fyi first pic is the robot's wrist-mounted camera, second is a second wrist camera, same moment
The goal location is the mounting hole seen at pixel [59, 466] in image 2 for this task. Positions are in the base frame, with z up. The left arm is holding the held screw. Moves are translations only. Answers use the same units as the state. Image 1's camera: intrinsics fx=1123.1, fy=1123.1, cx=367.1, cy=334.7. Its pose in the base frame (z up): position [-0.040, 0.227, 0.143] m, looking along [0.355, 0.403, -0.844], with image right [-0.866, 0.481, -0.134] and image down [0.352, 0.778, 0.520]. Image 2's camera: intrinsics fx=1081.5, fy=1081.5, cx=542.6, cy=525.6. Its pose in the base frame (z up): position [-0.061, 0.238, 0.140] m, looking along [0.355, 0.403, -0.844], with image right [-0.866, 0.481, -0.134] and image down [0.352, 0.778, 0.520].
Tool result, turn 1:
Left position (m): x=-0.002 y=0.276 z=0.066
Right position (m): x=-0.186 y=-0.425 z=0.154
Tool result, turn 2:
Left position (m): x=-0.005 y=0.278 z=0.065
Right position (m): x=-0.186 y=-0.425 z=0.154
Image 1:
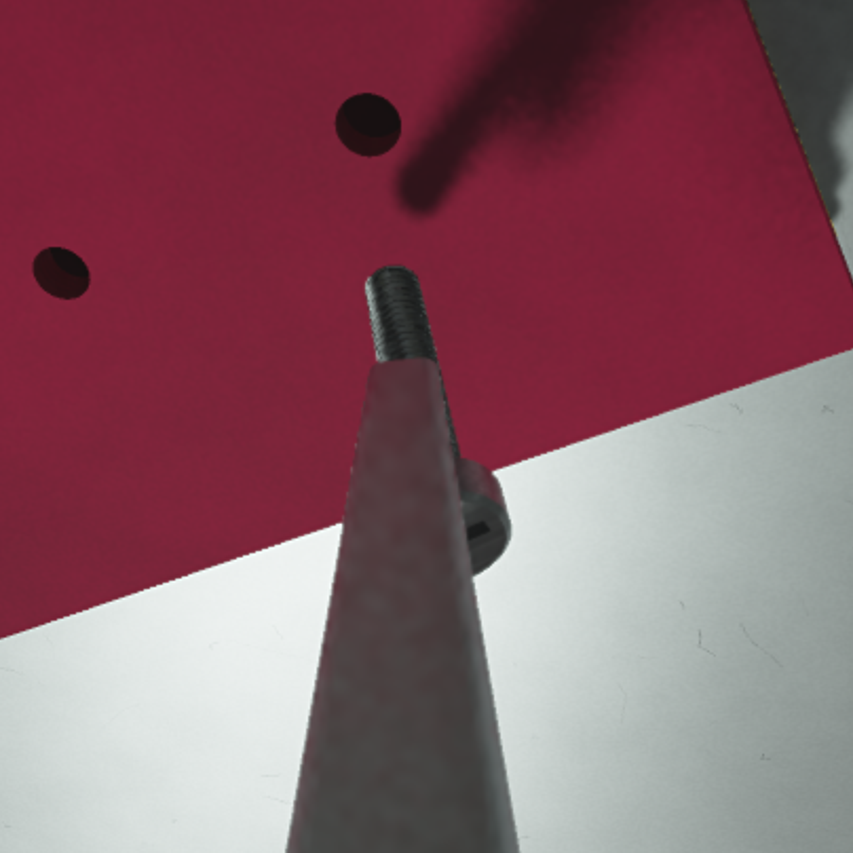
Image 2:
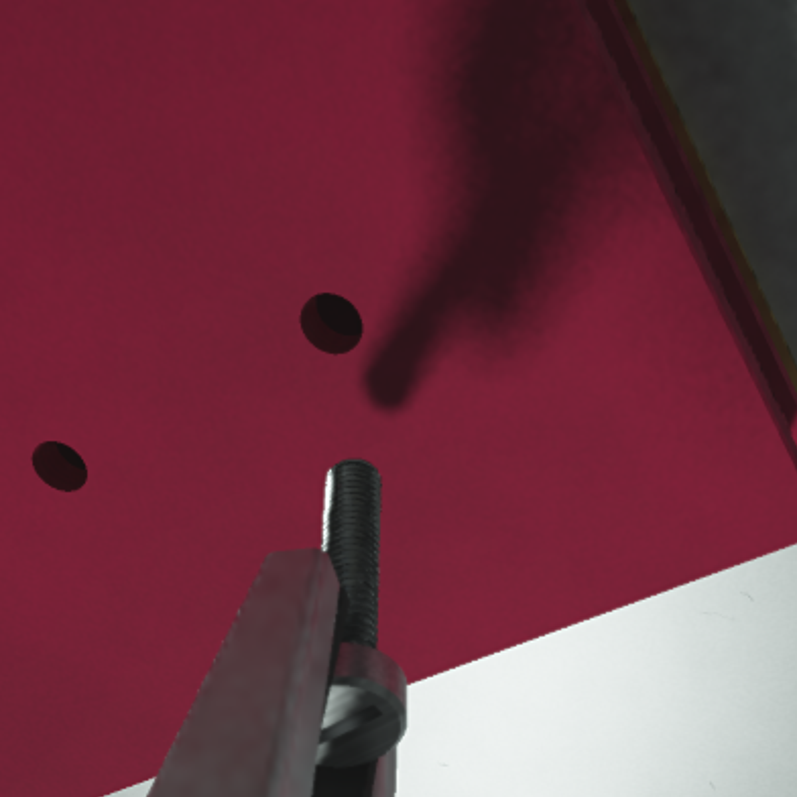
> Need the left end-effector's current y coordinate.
0.278

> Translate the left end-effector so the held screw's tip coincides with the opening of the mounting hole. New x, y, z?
x=0.034 y=0.263 z=0.057
